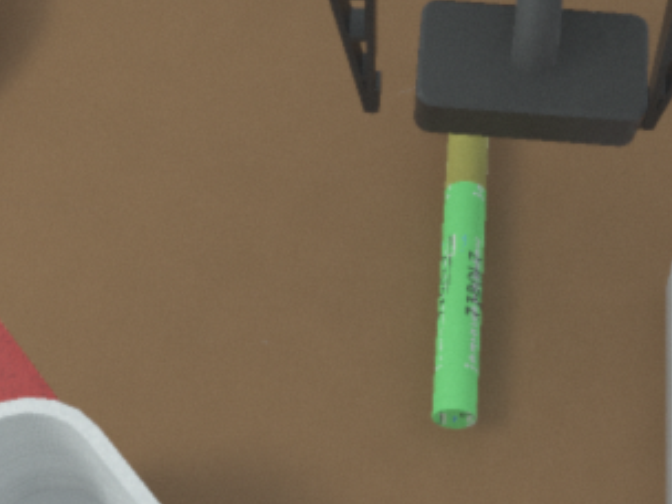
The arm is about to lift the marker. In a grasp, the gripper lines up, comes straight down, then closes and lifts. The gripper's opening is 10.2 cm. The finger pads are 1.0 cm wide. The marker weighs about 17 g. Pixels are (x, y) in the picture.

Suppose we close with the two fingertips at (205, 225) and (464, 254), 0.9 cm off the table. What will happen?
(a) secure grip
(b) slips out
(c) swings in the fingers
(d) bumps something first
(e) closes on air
d
